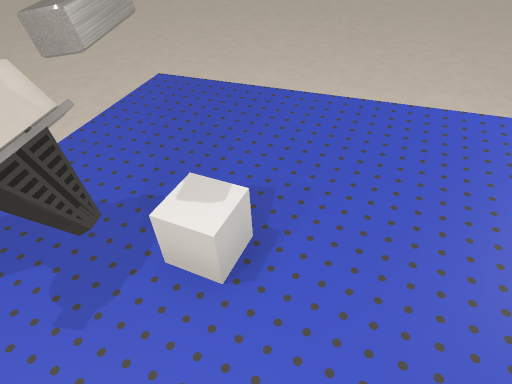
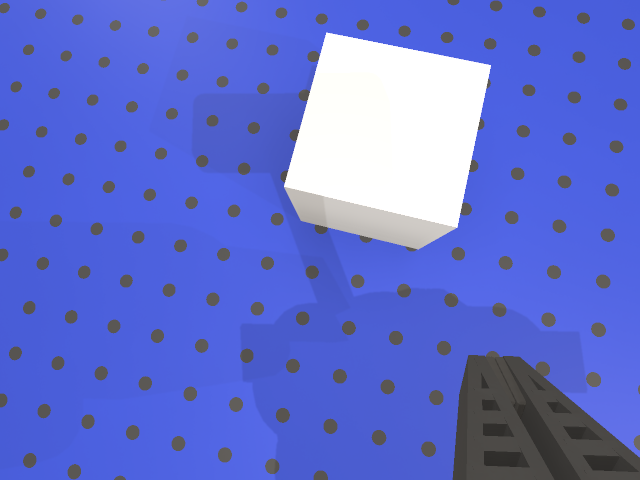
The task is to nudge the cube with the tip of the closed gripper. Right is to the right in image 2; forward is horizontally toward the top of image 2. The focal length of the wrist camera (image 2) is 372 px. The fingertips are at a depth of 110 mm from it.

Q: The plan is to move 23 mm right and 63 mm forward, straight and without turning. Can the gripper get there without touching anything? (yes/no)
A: yes

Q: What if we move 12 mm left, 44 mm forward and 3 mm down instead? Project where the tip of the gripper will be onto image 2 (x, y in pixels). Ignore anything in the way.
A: [436, 230]

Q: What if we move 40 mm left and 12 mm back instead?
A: [352, 418]

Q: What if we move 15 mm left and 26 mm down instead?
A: [417, 360]

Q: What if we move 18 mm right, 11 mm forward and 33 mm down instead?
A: [498, 327]

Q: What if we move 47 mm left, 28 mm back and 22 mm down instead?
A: [331, 445]

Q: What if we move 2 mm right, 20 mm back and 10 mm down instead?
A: [486, 437]
